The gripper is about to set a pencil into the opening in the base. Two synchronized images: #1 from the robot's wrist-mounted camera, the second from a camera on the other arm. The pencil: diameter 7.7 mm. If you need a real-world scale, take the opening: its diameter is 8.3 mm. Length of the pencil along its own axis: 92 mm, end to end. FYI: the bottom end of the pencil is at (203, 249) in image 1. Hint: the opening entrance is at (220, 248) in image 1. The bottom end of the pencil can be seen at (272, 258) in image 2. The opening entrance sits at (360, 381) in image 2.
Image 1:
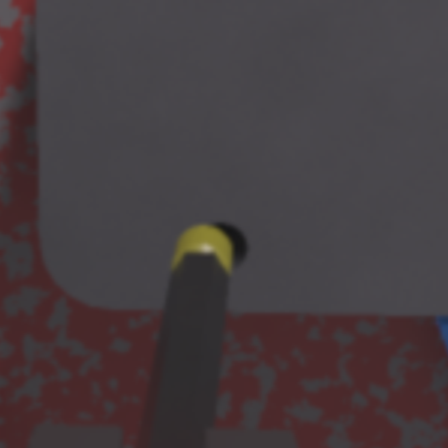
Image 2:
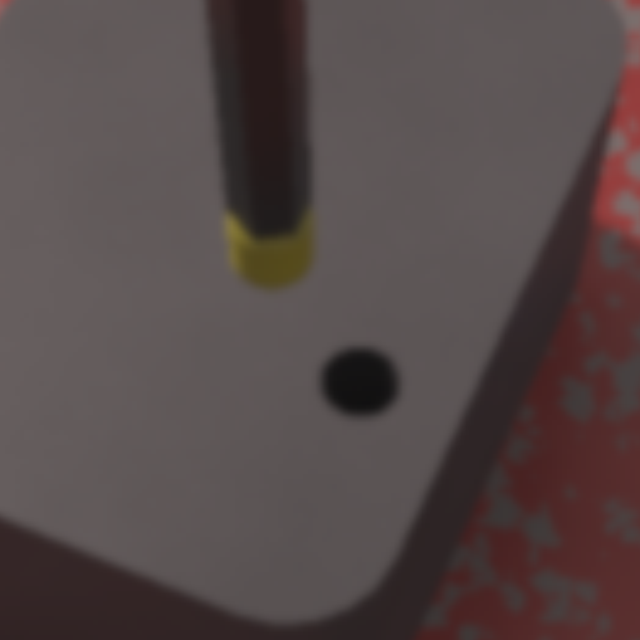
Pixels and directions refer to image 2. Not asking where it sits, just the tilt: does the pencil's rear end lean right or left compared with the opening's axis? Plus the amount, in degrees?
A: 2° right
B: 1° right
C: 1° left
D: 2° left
D
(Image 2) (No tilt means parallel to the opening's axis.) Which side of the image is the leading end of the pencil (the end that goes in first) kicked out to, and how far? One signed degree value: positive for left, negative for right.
-2°
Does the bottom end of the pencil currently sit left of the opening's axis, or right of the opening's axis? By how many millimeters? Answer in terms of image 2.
9 mm left
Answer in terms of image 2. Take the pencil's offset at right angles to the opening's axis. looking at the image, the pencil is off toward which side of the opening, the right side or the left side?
the left side
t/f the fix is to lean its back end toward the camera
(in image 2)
false
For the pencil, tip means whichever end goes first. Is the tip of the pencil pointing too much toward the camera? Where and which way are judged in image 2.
No
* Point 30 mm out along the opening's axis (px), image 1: (227, 329)
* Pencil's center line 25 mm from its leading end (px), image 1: (192, 323)
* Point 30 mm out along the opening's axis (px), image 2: (371, 210)
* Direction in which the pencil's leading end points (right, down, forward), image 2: [0.03, 0.44, 0.90]
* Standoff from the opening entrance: 22 mm
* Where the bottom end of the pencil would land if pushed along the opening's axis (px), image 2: (272, 378)
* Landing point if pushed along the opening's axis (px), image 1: (200, 198)
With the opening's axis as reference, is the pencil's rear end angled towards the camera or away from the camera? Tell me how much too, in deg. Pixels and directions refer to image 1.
1° towards
